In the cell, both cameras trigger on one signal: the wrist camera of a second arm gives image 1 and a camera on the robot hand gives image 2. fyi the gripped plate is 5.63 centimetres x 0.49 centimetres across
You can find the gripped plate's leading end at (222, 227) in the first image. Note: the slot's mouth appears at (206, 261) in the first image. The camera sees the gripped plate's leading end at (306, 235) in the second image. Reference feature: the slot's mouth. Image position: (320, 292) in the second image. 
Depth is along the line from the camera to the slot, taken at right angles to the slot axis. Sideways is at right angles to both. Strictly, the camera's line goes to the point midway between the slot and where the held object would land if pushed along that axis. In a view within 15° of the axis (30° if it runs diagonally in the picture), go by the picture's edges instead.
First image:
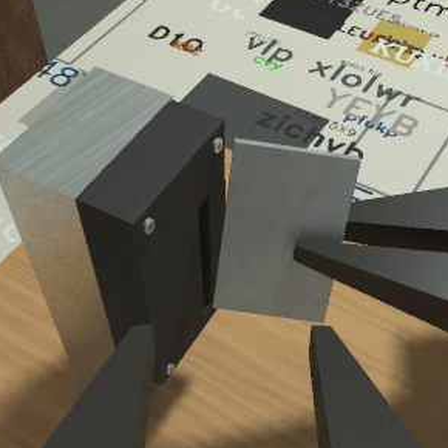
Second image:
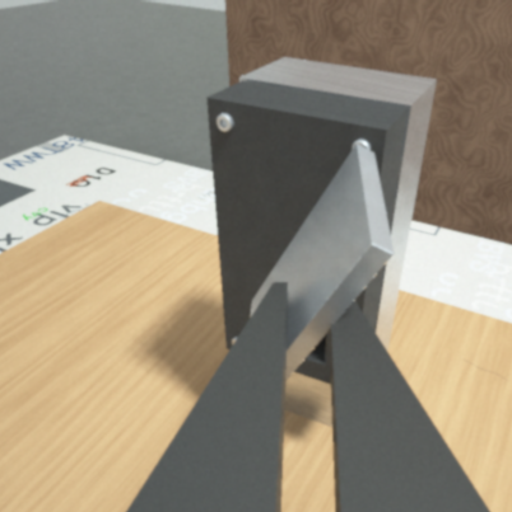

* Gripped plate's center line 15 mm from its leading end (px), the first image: (268, 234)
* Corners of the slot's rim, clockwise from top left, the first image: (208, 198), (212, 302), (205, 312), (199, 209)
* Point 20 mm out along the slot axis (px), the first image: (255, 283)
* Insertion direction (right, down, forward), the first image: [-0.87, -0.42, 0.26]
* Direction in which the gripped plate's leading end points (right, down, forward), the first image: [-0.99, -0.14, -0.03]
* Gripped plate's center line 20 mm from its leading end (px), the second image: (305, 284)
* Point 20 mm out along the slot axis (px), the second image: (292, 331)
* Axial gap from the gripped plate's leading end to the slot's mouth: 8 mm
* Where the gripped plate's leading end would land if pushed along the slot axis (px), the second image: (318, 221)
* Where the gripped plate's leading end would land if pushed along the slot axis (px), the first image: (201, 218)
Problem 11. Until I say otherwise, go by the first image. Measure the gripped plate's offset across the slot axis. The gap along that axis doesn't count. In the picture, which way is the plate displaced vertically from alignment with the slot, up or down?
Up
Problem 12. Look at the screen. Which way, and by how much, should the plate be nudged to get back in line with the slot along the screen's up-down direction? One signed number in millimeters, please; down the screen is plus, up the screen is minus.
+12 mm
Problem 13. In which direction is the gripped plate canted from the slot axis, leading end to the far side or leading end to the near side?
Near side
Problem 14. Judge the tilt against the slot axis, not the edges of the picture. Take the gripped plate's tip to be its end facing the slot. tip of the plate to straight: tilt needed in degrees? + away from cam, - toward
+19.2°
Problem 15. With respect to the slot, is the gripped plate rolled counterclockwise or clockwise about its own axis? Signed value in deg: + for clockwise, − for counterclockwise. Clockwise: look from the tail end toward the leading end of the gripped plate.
28.3
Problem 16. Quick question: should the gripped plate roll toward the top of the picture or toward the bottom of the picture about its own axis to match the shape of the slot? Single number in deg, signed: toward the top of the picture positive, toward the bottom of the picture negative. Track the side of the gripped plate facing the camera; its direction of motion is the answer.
-28.3
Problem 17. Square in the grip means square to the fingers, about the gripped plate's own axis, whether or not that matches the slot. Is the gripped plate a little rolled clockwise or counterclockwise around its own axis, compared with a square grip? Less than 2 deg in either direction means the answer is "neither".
Clockwise
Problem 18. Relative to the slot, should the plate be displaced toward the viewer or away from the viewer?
Away from the viewer
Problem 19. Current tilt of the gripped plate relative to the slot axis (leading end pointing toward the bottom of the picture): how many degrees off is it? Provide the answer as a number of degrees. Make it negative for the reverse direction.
15.6
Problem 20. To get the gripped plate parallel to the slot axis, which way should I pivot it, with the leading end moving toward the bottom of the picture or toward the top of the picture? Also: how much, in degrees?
15.6 deg up
